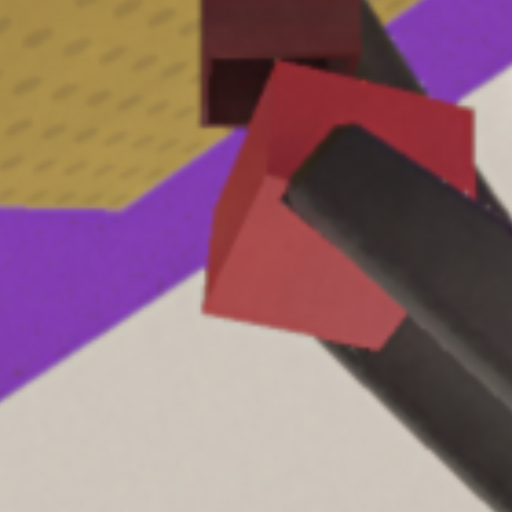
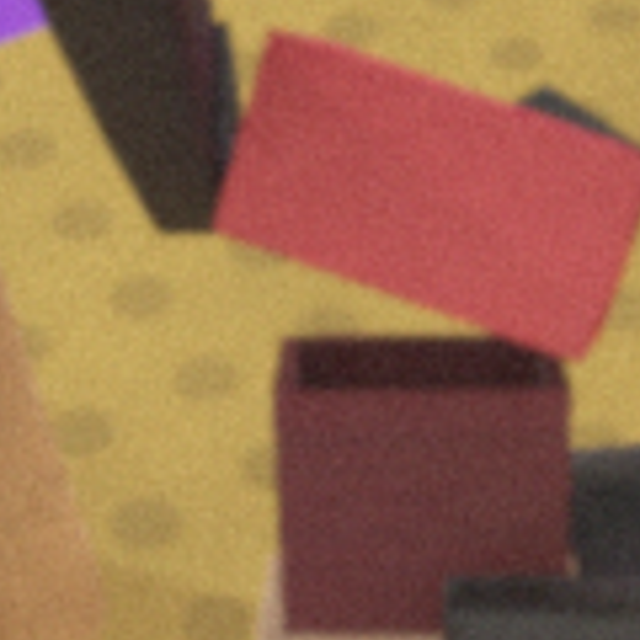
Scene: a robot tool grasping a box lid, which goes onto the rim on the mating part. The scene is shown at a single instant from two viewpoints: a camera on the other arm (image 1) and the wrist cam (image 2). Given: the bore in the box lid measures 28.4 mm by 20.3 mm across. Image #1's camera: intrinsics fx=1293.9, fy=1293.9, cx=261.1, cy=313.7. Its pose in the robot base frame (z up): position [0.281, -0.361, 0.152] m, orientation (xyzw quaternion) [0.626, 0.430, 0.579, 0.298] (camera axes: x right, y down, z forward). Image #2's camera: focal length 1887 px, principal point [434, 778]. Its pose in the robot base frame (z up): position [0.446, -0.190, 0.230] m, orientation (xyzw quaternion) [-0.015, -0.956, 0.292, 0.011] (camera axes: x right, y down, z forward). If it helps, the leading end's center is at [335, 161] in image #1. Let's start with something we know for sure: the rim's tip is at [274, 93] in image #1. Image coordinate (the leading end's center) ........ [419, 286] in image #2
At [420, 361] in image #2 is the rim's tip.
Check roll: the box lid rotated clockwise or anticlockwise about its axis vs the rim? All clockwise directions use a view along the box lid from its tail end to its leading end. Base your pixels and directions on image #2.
clockwise

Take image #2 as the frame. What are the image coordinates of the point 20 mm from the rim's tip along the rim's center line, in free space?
[418, 145]

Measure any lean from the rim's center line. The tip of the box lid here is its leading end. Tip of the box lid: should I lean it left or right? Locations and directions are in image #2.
Right.

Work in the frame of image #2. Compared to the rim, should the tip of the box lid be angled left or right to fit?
Right.

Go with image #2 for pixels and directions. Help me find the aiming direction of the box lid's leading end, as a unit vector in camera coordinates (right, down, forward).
[-0.31, 0.88, 0.35]

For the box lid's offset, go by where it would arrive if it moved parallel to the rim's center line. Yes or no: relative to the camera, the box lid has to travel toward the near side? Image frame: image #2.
No

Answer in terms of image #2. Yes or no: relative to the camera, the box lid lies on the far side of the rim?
No

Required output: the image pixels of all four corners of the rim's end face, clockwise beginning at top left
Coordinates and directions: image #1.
[200, 52], [361, 53], [336, 129], [199, 128]

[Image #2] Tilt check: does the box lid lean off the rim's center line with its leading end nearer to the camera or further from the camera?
nearer

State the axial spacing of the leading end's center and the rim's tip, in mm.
9 mm

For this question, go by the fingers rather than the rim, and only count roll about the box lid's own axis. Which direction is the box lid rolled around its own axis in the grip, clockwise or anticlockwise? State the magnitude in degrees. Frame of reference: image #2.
clockwise, 10°

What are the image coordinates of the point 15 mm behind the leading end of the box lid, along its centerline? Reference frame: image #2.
[472, 119]

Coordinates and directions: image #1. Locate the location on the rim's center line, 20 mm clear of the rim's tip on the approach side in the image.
[276, 242]

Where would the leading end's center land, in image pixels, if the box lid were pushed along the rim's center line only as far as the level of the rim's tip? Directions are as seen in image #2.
[420, 385]

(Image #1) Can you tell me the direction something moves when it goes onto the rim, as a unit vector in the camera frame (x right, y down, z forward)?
[-0.01, -0.98, 0.19]

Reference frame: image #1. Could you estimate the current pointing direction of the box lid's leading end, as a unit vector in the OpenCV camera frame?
[0.08, -0.86, 0.50]

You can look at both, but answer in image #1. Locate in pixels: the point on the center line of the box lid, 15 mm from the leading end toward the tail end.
[329, 258]

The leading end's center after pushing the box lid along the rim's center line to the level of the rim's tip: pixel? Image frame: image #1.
[333, 94]

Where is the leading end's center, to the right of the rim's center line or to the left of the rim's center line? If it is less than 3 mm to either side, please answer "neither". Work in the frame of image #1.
right
